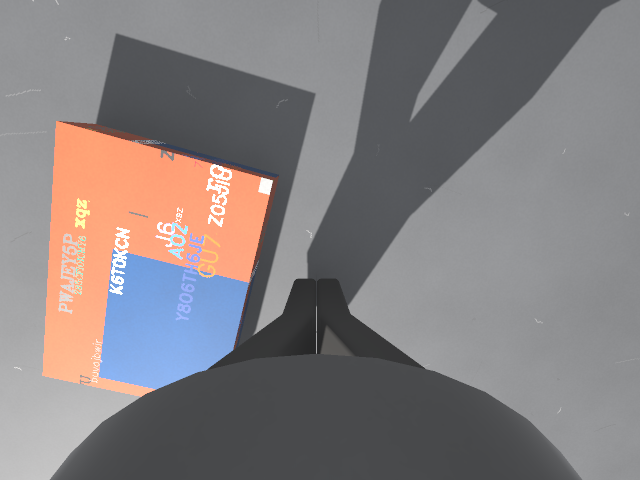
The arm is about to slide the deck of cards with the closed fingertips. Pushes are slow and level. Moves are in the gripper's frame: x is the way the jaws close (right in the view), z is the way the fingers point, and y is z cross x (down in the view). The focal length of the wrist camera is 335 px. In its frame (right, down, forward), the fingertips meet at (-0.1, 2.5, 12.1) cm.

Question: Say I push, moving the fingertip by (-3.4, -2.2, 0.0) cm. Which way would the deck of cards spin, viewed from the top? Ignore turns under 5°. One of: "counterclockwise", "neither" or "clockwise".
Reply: counterclockwise

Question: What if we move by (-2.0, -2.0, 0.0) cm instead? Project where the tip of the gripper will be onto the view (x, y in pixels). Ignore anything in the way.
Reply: (258, 255)
